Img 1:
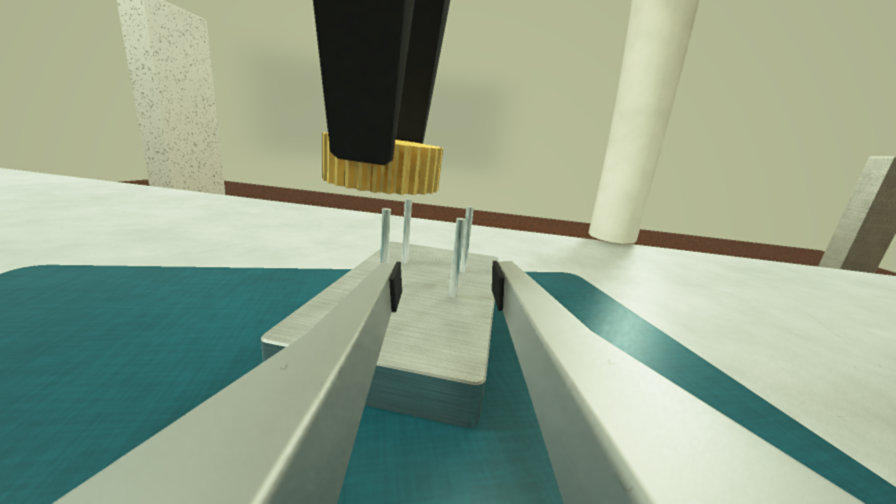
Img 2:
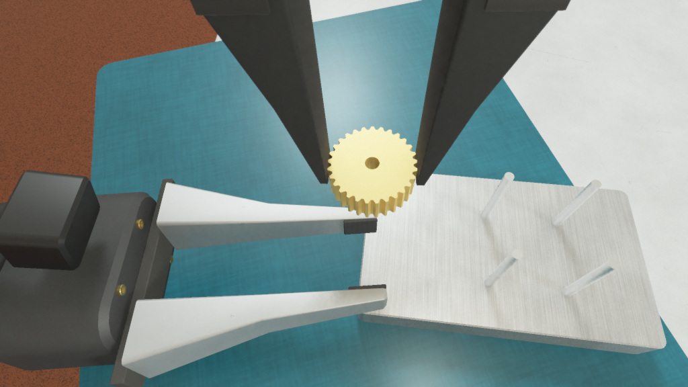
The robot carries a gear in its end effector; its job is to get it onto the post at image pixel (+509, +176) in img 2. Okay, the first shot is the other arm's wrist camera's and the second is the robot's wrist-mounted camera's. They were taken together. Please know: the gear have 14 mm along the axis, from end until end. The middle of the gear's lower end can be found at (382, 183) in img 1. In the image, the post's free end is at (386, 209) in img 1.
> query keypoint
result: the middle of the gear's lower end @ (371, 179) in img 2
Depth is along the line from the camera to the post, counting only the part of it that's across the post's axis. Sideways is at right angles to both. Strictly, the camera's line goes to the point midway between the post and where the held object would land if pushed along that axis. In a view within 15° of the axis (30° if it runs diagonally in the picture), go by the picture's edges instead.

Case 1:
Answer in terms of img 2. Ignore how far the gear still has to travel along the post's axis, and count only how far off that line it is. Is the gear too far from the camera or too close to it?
Too close to the camera, by 44.6 mm.
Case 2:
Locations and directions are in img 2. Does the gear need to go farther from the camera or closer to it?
Farther from the camera, by 44.6 mm.
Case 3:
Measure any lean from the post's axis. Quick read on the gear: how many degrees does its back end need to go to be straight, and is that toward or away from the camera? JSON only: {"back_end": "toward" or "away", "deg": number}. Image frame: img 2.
{"back_end": "away", "deg": 2.5}
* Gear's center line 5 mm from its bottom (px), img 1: (383, 168)
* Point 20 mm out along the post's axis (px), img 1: (387, 174)
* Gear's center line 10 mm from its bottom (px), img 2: (372, 168)
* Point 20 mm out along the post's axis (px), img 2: (523, 154)
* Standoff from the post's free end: 24.0 mm
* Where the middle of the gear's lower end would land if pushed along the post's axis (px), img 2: (370, 203)
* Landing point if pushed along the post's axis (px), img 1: (379, 248)
